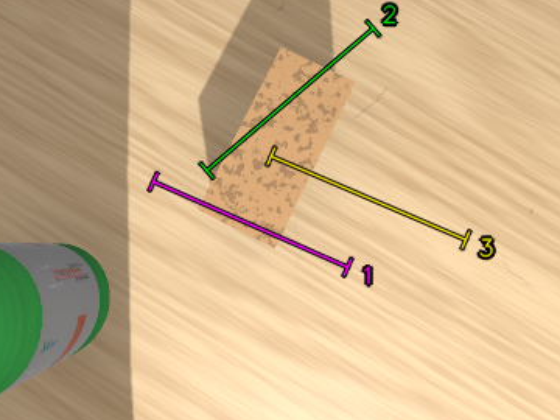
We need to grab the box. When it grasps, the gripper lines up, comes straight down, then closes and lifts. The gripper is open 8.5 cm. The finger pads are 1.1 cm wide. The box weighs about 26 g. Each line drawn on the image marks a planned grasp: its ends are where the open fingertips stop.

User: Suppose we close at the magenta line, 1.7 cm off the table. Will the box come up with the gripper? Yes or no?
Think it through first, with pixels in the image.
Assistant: Open fingertips: (153, 181) and (347, 267)
Way in: clear.
The fingers overlap it by 4.2 cm from their tips.
Width at the pads: 2.8 cm
Once gripped, the pads press on it head-on.
Weight: about 26 g
Center of mass: (277, 156), 2.9 cm horizontally from the middle of where it's gripped
The pads can hold that.
Answer: Yes
